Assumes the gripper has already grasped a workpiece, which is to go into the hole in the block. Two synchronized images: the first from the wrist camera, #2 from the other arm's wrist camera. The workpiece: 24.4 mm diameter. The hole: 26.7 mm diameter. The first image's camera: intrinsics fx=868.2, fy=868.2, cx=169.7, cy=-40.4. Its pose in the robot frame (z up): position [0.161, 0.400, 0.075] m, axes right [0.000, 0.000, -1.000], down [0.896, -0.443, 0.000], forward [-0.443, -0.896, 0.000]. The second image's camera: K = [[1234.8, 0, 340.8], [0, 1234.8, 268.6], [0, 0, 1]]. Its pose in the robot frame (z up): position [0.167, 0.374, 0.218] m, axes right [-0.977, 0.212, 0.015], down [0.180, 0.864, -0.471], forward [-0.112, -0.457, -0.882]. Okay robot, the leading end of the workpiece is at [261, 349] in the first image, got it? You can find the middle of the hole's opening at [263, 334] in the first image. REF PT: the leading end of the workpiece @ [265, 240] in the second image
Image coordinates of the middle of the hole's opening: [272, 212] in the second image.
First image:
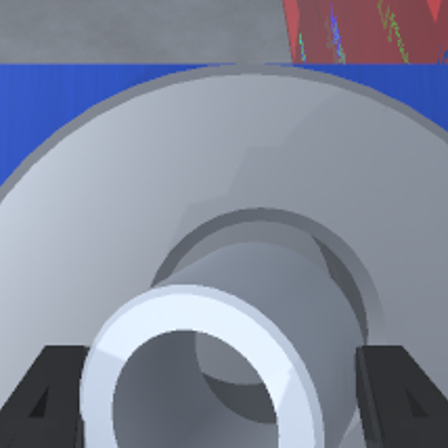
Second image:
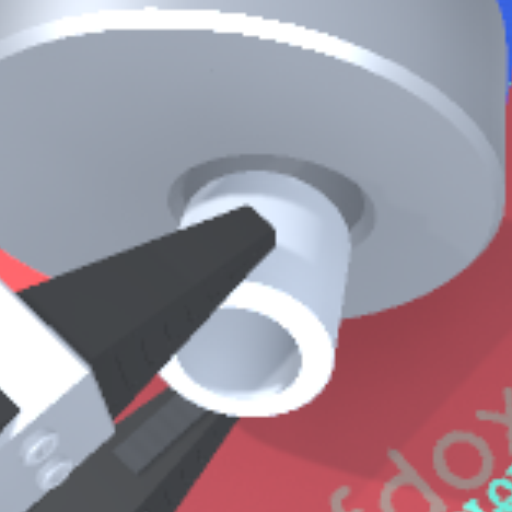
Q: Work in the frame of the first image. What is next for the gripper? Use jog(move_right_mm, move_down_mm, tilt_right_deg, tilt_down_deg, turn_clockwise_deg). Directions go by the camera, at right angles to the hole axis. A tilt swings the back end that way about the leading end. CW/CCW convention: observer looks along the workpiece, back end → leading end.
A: jog(0.9, -0.4, 22, -3, 0)
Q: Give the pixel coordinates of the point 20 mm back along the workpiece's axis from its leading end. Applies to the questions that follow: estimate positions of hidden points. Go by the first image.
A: [204, 409]
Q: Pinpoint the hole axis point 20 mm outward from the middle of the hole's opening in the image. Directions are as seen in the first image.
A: [284, 382]
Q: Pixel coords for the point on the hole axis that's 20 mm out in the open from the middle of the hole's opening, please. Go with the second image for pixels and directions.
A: [258, 337]
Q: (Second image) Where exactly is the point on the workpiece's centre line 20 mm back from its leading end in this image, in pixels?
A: [242, 336]
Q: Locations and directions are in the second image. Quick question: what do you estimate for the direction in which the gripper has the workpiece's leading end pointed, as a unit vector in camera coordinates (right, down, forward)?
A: [0.10, -0.64, 0.76]
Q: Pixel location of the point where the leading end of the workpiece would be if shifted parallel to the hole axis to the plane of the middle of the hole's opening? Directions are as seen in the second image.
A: [269, 209]
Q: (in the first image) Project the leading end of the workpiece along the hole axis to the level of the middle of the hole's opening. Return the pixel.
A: [256, 337]
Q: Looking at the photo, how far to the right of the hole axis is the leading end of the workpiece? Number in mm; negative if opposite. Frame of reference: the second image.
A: -0.5
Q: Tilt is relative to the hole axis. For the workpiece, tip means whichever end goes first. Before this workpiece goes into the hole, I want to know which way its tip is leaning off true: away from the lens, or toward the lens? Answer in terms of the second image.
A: Away from the lens
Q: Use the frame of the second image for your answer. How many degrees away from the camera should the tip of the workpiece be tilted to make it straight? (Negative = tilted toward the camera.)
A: -21°
